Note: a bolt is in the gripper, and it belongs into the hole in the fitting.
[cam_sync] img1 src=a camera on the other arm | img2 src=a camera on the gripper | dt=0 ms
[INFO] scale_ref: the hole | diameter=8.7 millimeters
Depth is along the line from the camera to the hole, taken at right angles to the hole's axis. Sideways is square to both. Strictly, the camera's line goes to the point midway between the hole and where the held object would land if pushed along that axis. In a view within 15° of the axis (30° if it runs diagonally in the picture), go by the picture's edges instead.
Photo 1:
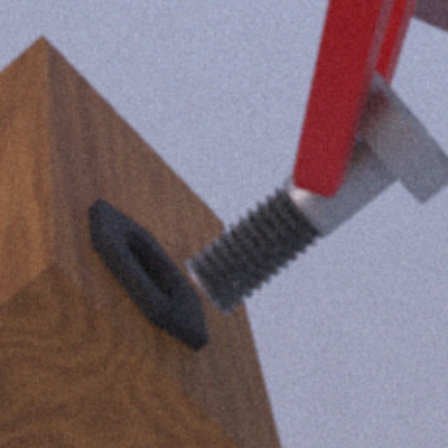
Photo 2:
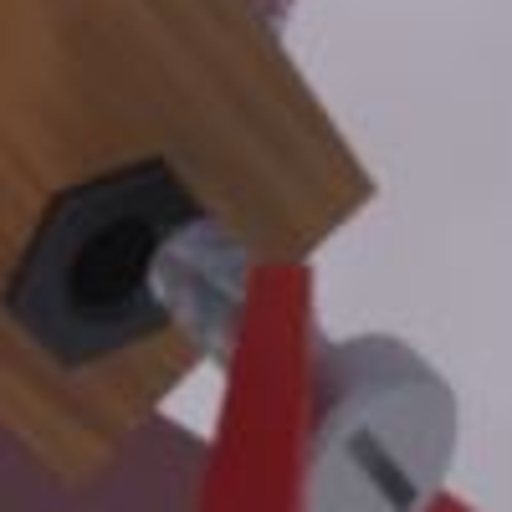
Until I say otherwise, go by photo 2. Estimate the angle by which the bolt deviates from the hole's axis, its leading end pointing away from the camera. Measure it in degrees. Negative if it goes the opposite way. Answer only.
+3
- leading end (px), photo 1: [205, 288]
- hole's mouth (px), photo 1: [155, 267]
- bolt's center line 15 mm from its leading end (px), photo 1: [311, 203]
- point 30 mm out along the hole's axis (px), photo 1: [365, 95]
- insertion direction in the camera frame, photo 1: [-0.75, 0.63, 0.20]
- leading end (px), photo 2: [189, 261]
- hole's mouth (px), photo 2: [120, 270]
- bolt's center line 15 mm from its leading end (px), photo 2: [278, 357]
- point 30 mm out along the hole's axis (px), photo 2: [304, 506]
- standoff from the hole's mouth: 0.0029 m
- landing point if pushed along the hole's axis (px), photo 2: [173, 242]
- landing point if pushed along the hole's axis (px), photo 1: [186, 305]
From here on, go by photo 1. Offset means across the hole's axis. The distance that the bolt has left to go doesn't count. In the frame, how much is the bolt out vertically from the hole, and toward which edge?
5.3 mm, toward the bottom edge
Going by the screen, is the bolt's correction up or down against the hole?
The correction is up on the screen.
